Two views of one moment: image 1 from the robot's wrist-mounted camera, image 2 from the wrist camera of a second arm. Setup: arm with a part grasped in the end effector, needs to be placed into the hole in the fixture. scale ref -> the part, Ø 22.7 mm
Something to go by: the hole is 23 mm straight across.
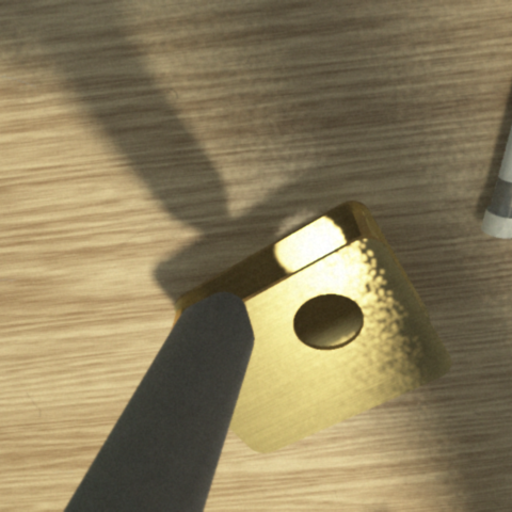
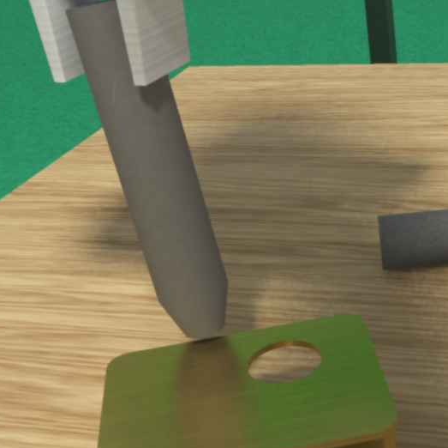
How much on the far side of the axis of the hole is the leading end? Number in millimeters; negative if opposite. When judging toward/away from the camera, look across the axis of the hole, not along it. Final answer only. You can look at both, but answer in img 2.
24.1
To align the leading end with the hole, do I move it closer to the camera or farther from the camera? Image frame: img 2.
Closer
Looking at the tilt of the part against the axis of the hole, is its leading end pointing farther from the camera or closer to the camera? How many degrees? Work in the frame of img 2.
Closer, 8°
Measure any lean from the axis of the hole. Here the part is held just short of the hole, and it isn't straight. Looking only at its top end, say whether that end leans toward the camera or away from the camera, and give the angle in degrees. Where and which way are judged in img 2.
Away from the camera, 8°
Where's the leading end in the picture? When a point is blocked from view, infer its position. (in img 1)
(226, 310)
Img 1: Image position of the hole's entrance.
(328, 323)
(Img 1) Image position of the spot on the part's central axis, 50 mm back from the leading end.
(171, 433)
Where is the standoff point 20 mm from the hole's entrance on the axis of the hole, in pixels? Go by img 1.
(336, 365)
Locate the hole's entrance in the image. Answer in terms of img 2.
(284, 361)
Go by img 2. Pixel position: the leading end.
(205, 329)
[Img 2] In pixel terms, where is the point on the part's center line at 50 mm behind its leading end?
(160, 183)
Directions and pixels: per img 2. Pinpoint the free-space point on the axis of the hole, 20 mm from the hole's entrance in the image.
(275, 305)
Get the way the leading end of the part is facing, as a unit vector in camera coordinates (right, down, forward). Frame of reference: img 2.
[0.21, 0.92, 0.34]
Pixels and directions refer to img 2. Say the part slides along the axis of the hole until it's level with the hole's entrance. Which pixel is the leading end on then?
(206, 335)
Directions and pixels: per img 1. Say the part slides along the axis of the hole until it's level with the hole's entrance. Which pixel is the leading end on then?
(226, 305)
